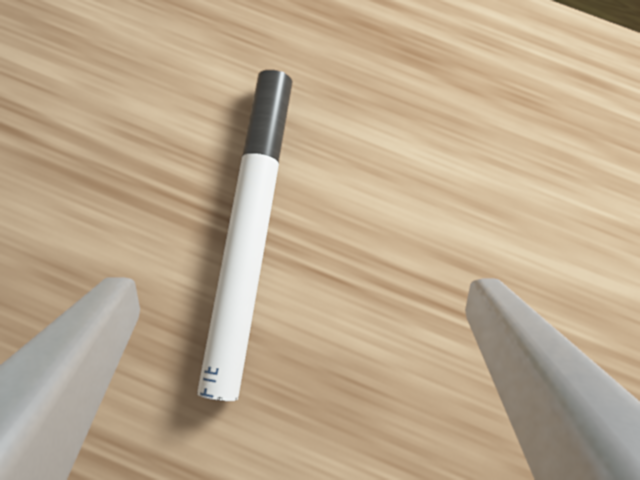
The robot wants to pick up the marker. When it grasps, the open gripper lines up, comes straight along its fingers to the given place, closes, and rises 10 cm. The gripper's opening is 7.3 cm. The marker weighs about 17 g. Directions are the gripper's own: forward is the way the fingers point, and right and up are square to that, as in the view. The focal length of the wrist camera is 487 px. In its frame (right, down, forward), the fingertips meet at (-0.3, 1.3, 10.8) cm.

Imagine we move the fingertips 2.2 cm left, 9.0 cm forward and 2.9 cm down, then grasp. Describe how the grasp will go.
It slips out of the fingers as they lift.
